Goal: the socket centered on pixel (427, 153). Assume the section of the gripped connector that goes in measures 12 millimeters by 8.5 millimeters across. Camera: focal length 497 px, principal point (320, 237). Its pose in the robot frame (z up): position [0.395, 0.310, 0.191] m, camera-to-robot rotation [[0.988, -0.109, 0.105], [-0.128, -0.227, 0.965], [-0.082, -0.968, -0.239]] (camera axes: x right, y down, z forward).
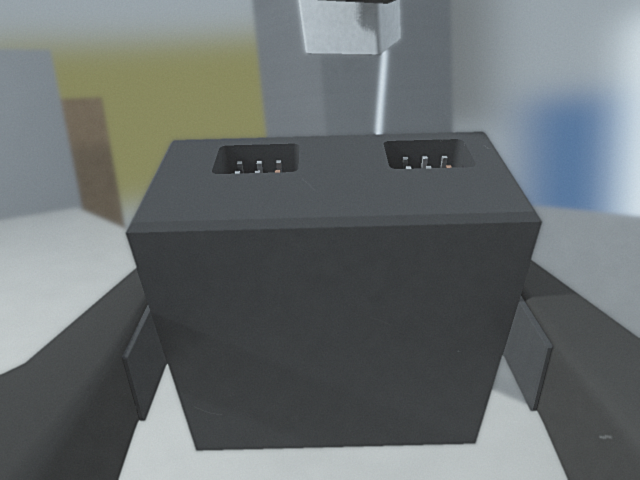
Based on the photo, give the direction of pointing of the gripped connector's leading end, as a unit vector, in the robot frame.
[0.09, 0.35, -0.93]
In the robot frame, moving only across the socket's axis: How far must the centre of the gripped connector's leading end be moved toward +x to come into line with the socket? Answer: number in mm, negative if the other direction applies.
10
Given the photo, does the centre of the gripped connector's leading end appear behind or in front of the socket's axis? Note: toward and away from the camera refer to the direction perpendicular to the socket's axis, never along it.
behind
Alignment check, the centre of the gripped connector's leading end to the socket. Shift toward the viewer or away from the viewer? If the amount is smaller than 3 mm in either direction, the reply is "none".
toward
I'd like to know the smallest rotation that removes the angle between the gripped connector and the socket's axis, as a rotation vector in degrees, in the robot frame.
[3, 5, 2]
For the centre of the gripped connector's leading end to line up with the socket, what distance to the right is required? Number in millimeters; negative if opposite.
12
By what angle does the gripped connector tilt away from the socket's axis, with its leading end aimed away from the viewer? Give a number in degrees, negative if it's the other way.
-1
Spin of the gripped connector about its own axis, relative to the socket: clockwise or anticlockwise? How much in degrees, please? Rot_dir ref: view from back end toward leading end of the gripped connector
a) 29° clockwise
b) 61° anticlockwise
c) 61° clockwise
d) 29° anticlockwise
a
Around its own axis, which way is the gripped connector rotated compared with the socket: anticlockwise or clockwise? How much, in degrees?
clockwise, 29°
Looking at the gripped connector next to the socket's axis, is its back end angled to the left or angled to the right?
left
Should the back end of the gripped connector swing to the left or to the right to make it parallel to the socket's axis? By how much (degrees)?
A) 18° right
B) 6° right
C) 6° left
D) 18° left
B
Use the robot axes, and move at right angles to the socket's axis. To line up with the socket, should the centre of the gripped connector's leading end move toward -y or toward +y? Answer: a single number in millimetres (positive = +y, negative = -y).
-8
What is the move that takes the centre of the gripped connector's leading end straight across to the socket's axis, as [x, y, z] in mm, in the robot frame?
[9.7, -8.5, -3.7]
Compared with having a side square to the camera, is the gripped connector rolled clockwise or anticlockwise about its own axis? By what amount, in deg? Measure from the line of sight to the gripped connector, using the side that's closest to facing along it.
clockwise, 26°
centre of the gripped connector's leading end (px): (353, 47)
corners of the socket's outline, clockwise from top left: (382, 141), (462, 138), (477, 166), (389, 169)
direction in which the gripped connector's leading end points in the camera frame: [0.12, 0.81, 0.57]
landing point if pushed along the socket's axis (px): (352, 132)
